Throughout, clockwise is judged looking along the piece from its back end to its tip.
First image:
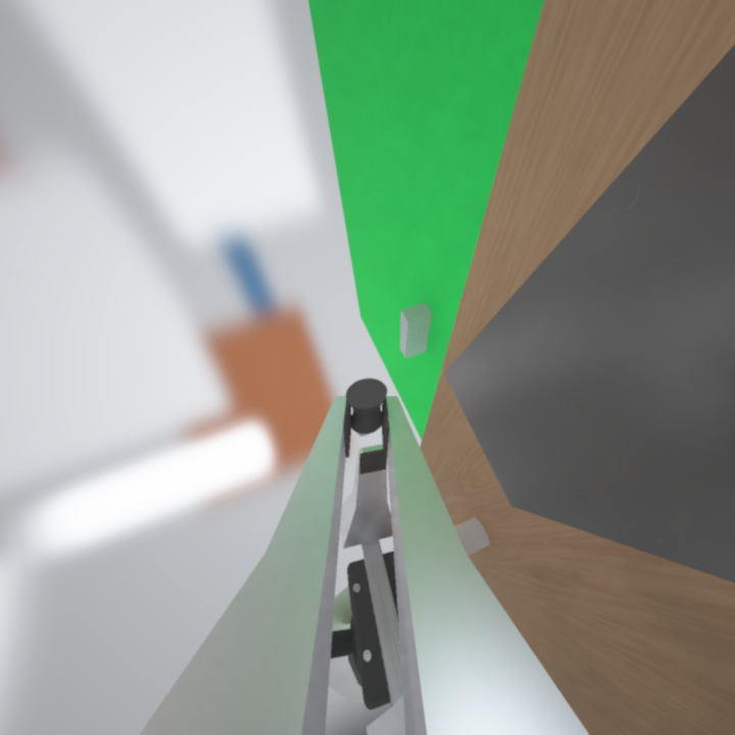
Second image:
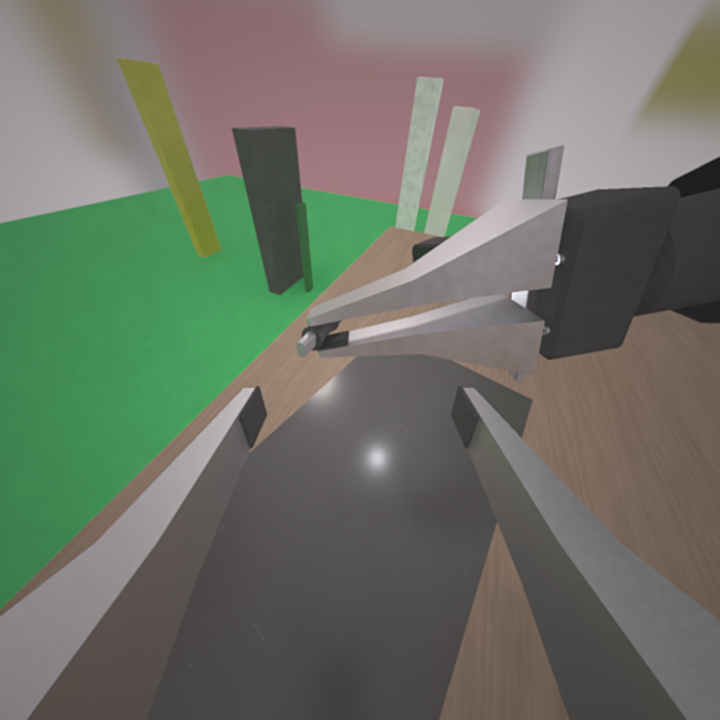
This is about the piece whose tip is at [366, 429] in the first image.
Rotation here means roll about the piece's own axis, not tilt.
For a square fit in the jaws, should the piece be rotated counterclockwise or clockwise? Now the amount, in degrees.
20° clockwise
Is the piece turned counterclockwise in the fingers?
Yes
